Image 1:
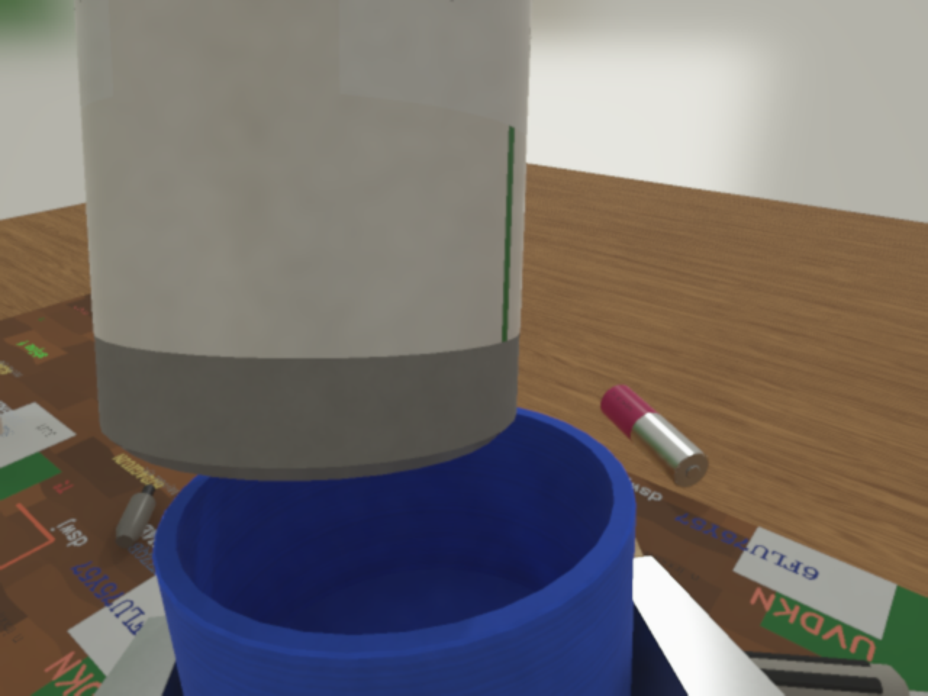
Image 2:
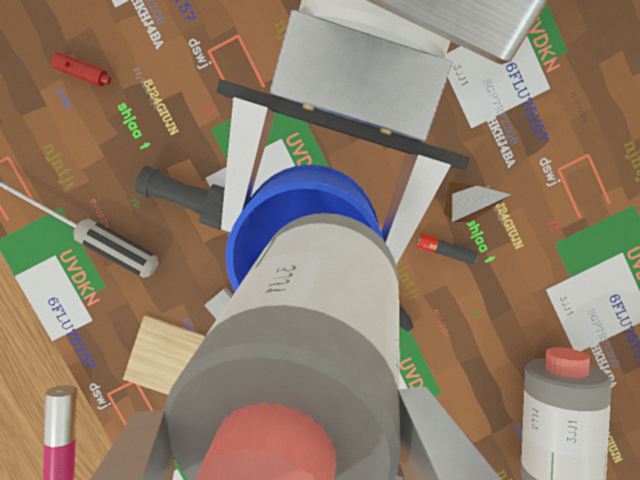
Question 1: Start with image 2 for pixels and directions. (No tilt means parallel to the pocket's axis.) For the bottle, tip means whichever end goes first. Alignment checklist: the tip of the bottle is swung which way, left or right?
right
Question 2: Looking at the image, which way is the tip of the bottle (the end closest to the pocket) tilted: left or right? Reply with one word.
right
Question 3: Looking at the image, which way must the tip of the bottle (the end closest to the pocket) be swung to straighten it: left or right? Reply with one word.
left
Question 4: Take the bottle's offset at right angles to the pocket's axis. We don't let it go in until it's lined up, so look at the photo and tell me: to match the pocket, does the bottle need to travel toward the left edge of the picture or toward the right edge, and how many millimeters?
Toward the left edge, 9.7 mm
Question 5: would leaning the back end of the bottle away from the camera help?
no
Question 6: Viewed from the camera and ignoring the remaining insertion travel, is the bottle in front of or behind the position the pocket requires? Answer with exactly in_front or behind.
behind
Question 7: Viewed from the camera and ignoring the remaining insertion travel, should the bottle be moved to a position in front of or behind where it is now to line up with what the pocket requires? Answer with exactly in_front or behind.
in_front
